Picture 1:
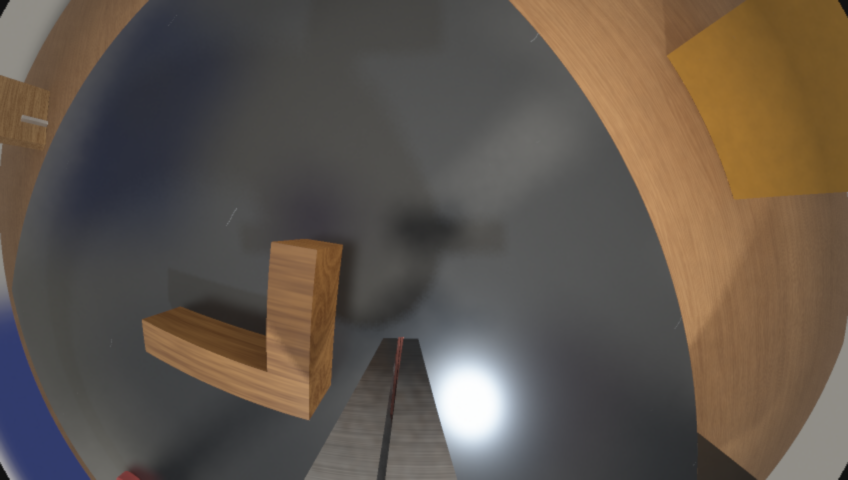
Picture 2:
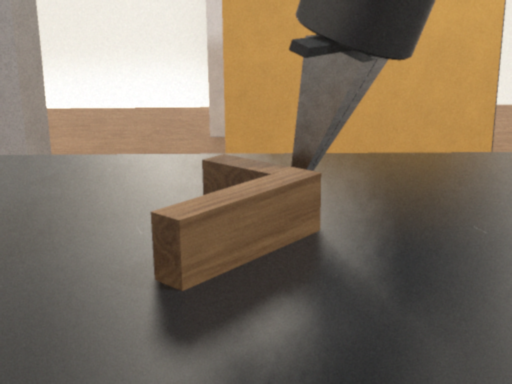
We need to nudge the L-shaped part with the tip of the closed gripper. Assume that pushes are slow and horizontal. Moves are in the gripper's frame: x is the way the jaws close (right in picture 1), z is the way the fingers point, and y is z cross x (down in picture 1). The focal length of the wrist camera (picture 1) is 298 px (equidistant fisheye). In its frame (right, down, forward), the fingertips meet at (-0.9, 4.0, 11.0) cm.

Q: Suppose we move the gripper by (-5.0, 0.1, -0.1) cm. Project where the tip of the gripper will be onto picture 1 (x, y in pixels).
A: (283, 341)

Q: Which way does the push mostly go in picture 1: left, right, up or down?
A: left

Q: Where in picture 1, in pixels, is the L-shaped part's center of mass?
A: (250, 341)

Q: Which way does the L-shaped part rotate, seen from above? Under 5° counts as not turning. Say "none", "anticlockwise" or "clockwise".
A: none
